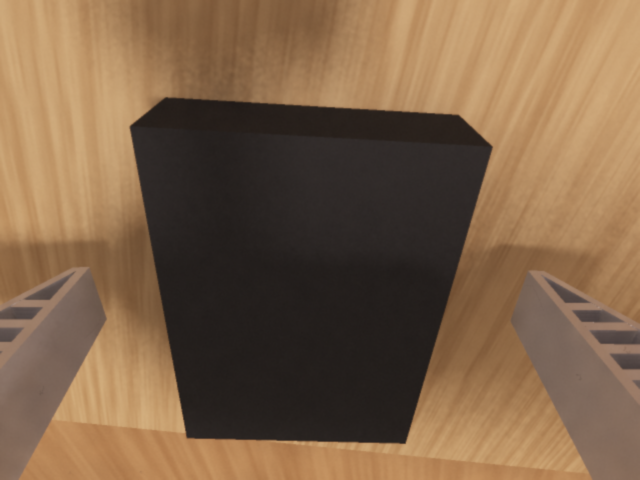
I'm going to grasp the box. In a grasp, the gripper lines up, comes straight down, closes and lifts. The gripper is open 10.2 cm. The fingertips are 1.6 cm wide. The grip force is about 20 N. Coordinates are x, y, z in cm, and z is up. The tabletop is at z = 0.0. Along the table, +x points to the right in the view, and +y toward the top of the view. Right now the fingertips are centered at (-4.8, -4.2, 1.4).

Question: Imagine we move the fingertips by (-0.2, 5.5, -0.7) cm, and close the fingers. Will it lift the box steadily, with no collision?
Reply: No

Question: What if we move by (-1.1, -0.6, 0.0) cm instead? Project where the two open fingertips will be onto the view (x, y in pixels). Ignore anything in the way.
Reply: (62, 314) and (470, 316)
